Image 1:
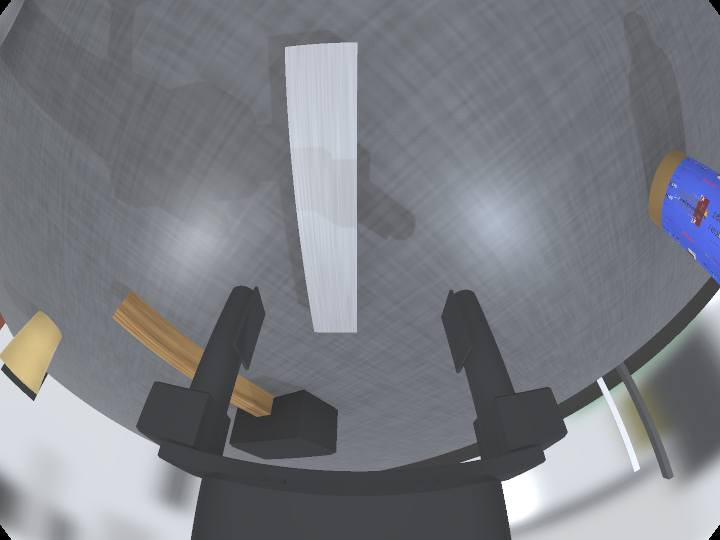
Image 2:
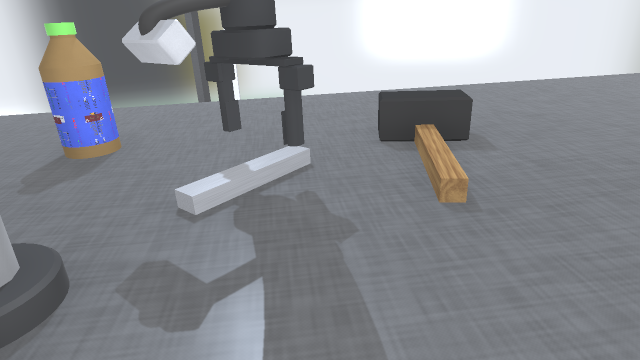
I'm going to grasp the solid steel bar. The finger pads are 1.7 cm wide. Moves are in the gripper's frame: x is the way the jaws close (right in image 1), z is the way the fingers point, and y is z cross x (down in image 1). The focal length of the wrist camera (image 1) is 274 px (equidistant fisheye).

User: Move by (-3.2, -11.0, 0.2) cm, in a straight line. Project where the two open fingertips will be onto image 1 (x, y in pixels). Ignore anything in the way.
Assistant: (149, 51) and (394, 14)

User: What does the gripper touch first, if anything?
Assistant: Nothing

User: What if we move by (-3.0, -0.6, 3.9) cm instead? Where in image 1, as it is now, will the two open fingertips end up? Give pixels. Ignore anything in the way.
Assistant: (231, 244) and (376, 245)
